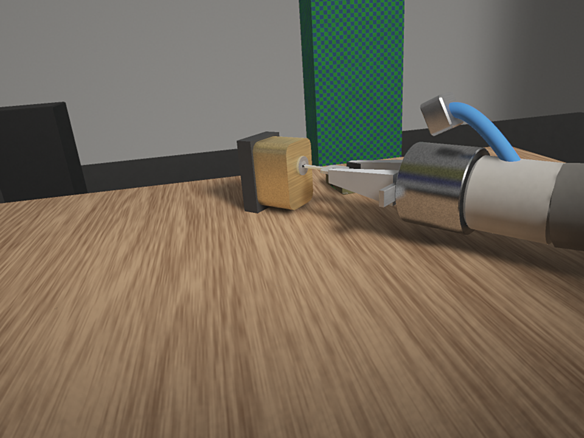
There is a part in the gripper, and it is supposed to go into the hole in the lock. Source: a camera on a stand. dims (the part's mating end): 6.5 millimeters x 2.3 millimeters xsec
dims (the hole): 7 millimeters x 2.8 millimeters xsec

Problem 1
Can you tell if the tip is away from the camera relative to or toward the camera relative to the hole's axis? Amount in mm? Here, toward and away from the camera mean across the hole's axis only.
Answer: Unclear from this view: probably between 6.0 mm toward and 4.0 mm away. A closer look or another angle would help.

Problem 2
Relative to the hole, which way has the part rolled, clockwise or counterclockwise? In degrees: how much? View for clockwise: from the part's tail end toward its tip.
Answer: Unclear from this view: somewhere between 30.0 degrees clockwise and 54.0 degrees counterclockwise. I'd look again from closer, or from another side.
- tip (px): (303, 165)
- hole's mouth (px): (303, 165)
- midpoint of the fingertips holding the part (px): (339, 171)
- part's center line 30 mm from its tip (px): (324, 168)
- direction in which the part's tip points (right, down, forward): [-0.80, -0.18, 0.57]
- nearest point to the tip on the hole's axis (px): (303, 165)
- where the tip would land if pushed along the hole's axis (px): (303, 165)
